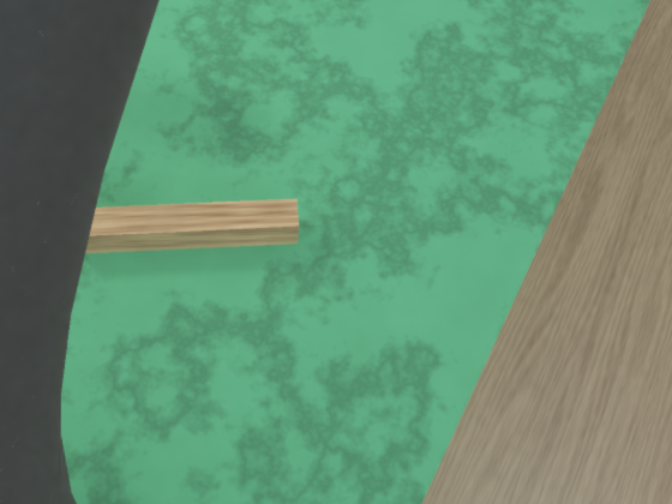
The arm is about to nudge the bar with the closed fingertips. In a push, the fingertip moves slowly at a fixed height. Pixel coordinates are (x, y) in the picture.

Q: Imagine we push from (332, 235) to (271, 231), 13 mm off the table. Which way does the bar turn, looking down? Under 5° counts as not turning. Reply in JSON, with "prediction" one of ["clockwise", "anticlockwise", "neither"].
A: {"prediction": "neither"}

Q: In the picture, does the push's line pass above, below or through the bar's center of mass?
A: Through it

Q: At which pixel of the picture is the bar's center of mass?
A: (187, 226)

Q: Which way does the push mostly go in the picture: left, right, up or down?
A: left
